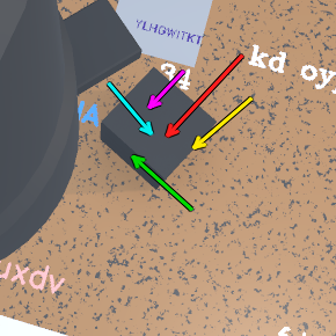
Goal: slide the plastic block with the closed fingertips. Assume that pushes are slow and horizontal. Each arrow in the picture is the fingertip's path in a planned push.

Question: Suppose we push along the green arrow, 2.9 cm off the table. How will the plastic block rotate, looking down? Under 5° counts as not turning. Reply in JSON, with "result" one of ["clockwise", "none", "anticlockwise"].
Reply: {"result": "clockwise"}
